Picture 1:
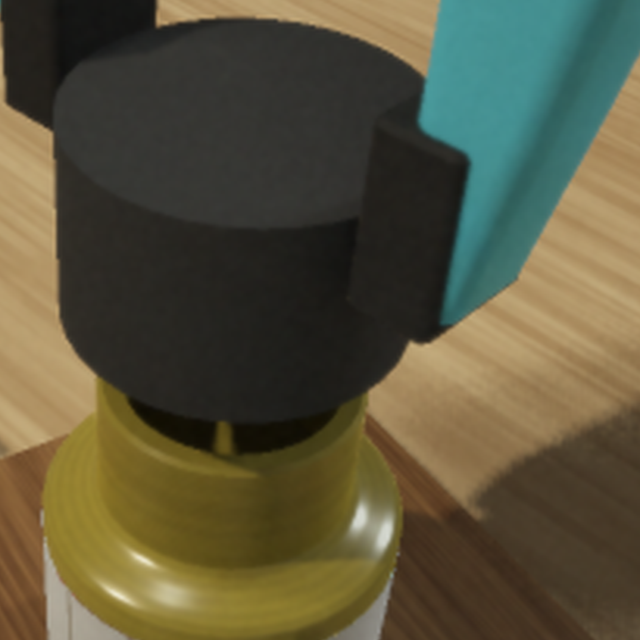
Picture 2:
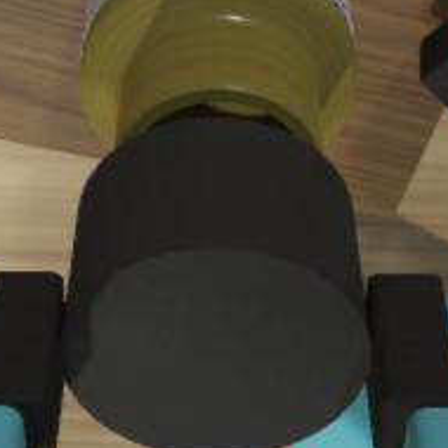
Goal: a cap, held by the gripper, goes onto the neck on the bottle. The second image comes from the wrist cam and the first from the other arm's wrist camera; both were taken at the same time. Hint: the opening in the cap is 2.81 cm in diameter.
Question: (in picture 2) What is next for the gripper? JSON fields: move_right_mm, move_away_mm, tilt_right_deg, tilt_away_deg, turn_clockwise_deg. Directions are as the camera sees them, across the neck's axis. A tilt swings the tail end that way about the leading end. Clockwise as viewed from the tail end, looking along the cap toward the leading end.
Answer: {"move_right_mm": 0.3, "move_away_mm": -0.2, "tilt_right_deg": 0, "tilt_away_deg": 0, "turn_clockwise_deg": 0}
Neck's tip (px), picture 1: (232,376)
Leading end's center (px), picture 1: (234,304)
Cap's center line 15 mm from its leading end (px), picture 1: (245,165)
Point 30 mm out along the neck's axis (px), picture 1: (255,102)
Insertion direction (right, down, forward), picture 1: [0.00, 0.71, 0.70]
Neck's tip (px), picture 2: (218,170)
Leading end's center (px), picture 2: (215,222)
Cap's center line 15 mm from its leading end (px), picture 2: (215,321)
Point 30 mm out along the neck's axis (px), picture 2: (218,366)
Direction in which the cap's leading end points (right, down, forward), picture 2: [0.01, -0.54, 0.84]
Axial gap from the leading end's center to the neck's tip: 8.8 mm
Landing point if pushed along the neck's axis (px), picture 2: (215,171)
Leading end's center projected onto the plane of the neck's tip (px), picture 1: (228,375)
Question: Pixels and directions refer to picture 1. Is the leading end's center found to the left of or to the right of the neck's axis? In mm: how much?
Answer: 0.4 mm left
